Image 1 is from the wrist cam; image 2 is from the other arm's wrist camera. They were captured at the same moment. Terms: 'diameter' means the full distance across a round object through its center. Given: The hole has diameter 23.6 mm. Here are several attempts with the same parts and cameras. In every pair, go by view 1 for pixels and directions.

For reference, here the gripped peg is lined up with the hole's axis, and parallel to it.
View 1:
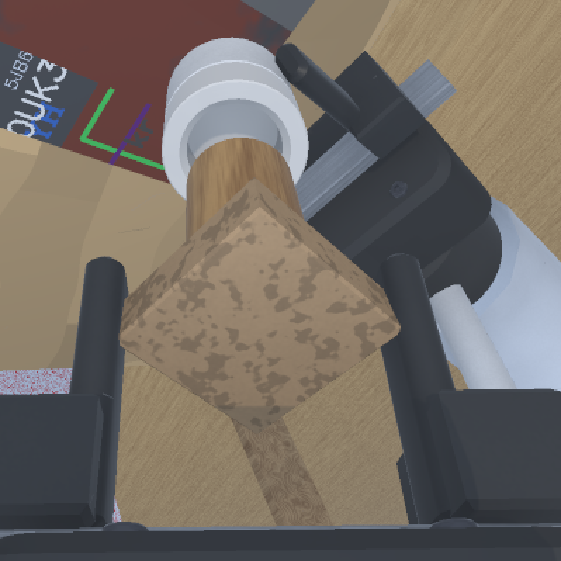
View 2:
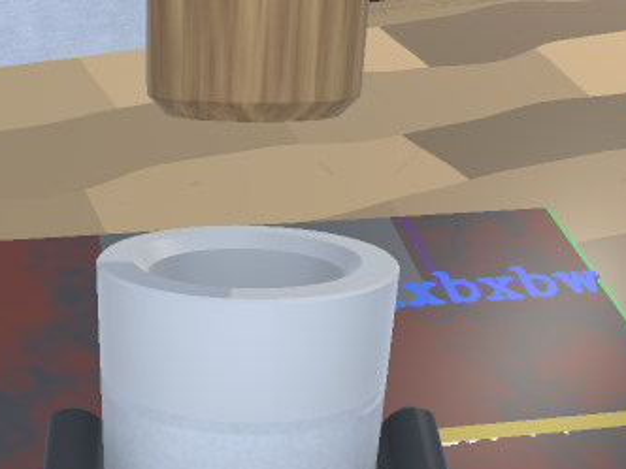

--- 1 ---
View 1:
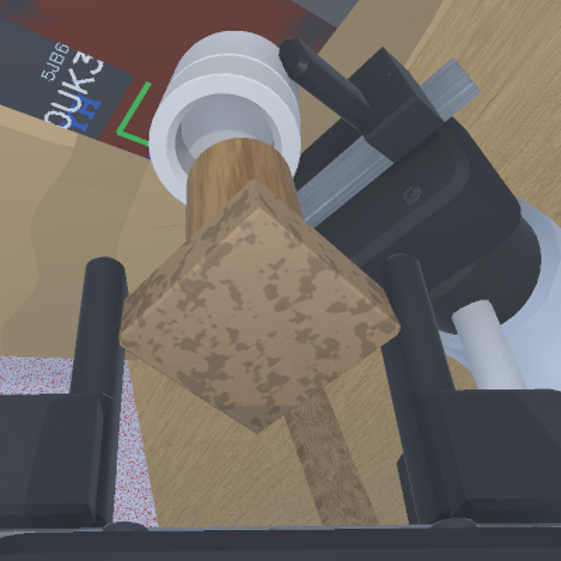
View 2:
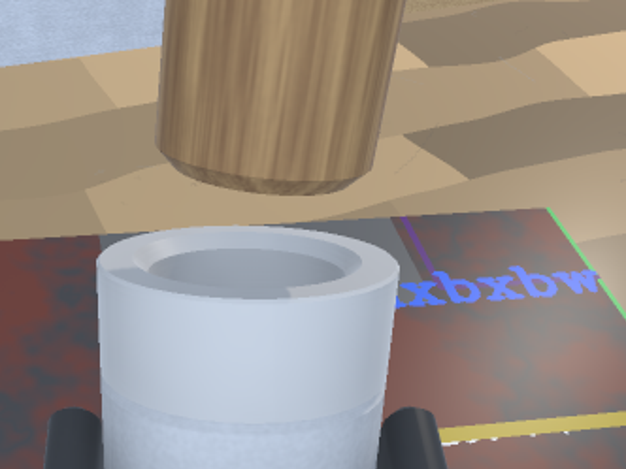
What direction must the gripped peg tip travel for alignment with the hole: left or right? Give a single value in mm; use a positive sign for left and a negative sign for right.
4.7
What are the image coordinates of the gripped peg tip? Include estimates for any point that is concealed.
[238, 183]
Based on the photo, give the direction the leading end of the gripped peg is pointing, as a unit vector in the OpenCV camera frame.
[-0.01, -0.58, 0.81]

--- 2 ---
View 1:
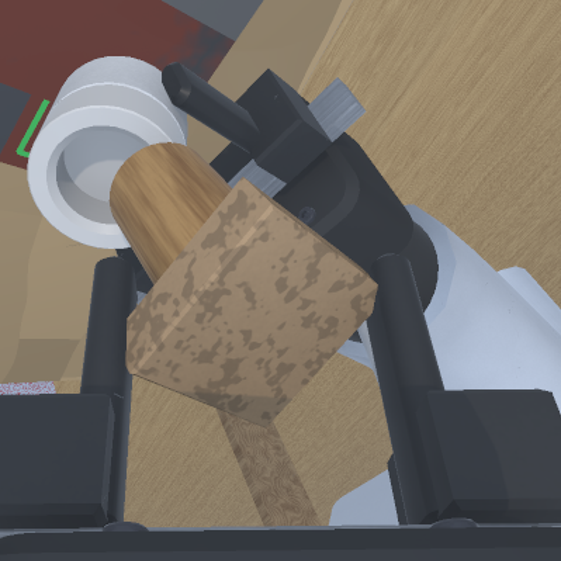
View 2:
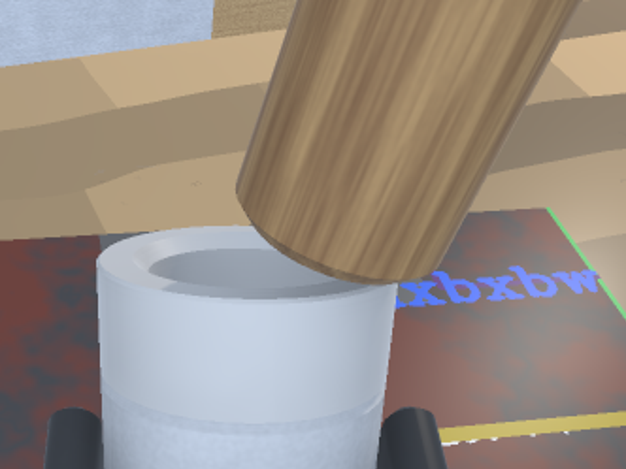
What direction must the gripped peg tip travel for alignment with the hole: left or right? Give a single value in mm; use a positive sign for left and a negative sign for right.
11.4
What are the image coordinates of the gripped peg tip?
[158, 189]
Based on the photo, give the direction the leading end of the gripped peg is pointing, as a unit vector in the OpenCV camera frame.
[-0.38, -0.54, 0.75]
